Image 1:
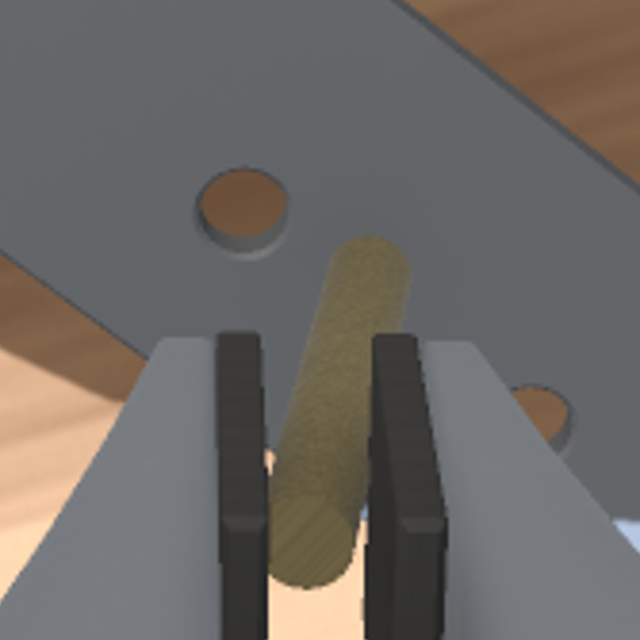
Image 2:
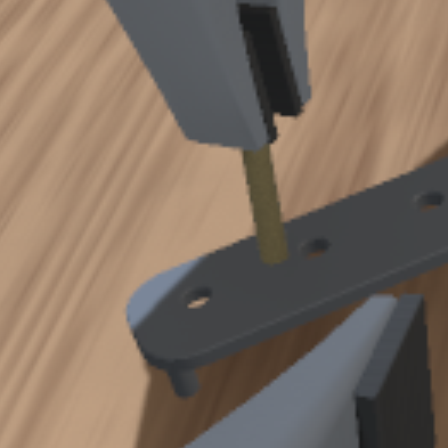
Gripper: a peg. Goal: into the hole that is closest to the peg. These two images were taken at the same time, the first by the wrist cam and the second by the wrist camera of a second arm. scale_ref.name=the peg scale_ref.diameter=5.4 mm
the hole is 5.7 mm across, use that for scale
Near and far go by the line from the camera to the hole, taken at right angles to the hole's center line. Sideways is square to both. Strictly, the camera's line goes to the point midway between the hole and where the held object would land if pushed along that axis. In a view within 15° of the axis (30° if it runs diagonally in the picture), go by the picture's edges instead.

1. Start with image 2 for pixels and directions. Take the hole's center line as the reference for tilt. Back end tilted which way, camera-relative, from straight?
Away from the camera.
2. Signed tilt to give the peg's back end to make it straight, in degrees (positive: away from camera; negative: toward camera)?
-5.9°
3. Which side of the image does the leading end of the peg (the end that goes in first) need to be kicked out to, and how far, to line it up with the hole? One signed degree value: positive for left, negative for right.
-6.2°
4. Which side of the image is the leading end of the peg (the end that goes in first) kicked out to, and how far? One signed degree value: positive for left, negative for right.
6.2°
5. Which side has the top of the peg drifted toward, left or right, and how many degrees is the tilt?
Right, 6.2°
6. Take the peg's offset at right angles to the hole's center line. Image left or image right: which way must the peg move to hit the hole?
Image right
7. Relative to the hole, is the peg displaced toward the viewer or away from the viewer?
Toward the viewer
